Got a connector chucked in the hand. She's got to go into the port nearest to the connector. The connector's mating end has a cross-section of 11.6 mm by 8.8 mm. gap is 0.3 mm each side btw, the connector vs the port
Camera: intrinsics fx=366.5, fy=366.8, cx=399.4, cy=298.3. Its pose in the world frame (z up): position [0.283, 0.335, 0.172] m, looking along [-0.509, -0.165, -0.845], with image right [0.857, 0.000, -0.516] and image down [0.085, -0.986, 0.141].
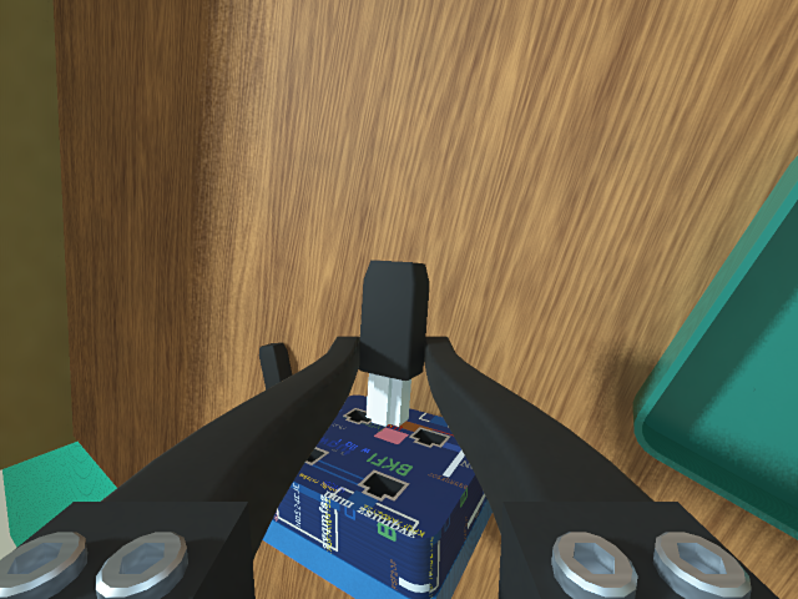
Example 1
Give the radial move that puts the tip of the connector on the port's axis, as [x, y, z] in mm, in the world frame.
[-2.5, 0.0, -1.2]
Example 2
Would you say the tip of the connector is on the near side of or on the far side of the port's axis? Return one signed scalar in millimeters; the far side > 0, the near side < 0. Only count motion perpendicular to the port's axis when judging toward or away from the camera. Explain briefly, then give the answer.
Leading end at [387, 418], port at [383, 484]
Gap along the axis ≈ 24.6 mm
Pushed straight in, it lands at [387, 489]
Its miss has a component of 4.9 px to the near side
Scale that way ≈ 2.04 px/mm
Offset = 4.9 / 2.04 = 2.4 mm
Answer: -2.4
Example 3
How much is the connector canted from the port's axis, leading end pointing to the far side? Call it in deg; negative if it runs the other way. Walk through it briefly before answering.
If it were straight, the connector would be seen about 62° from end-on
It's seen about 67° from end-on
Its tail end leans 67 - 62 = 5° to the far side, so its leading end points to the near side
Answer: -5
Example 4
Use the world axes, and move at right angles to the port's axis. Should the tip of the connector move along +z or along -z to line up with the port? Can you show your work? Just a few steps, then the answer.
Move right ≈ -1.4 mm, along [0.83, 0.00, -0.55]
Move to the far side ≈ 2.4 mm, along [-0.55, 0.00, -0.83]
z: -1.4 × -0.55 + 2.4 × -0.83 = -1.2 mm
Answer: -z
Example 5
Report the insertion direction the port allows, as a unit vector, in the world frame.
[0.00, -1.00, 0.00]
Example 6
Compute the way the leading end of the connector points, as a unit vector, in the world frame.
[-0.01, -0.99, 0.11]
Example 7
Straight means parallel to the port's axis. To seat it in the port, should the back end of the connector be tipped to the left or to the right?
left
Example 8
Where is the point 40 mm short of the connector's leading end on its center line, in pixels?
[396, 291]
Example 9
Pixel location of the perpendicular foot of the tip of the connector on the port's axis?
[382, 415]
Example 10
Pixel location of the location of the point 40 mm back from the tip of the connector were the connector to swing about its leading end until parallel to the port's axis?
[386, 292]
